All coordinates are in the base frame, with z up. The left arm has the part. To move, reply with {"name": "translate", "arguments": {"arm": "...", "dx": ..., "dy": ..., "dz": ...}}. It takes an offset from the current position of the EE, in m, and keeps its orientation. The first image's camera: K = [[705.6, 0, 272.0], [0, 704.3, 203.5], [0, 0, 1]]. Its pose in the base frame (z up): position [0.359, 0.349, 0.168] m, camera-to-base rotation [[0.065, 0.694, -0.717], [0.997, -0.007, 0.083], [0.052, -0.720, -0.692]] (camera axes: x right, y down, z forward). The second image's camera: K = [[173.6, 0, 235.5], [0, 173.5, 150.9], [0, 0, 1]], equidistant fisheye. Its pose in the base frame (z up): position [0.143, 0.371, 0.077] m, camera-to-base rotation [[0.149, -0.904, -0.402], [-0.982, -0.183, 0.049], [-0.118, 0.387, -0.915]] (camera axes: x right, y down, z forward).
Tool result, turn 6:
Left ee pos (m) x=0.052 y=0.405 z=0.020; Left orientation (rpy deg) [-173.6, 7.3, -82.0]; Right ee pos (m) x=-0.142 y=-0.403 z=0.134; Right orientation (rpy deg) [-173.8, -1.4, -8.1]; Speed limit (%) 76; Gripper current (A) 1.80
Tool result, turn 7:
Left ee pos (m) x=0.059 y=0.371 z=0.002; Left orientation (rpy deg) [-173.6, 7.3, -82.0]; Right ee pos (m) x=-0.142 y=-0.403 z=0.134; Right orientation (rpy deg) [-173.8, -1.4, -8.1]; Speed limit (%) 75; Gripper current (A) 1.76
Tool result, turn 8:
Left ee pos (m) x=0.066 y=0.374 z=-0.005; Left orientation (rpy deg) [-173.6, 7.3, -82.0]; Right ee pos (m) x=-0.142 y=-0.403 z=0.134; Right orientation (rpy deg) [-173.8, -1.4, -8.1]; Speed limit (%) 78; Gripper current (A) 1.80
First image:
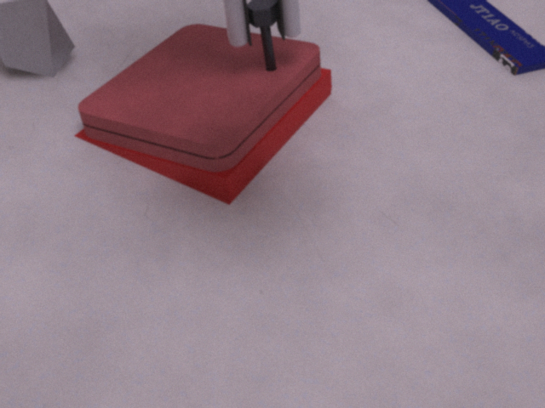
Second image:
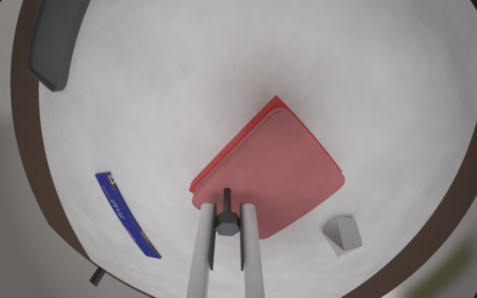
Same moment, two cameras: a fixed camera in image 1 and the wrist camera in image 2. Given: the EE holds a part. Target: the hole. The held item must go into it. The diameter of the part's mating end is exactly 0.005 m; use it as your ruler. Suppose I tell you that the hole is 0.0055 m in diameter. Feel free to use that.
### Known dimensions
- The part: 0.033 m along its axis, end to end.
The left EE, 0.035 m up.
{"name": "translate", "arguments": {"arm": "left", "dx": 0.000, "dy": 0.000, "dz": 0.035}}

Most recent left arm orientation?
[-173.6, 7.3, -82.0]
